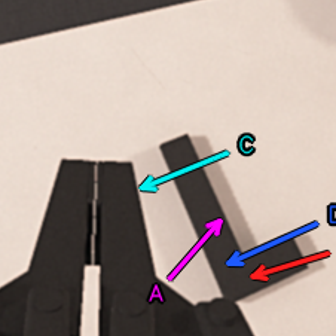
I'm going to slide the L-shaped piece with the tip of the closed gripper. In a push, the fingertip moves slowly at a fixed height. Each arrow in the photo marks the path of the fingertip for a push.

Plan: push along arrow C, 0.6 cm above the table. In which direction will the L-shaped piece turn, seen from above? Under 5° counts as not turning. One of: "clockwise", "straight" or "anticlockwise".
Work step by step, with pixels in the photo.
The push goes from [226, 153] to [142, 188].
In the photo, it goes mostly left.
The center of mass is at [221, 225].
The push's line passes above the center of mass.
Pushing left, above the center of mass, turns it counterclockwise.
Answer: anticlockwise
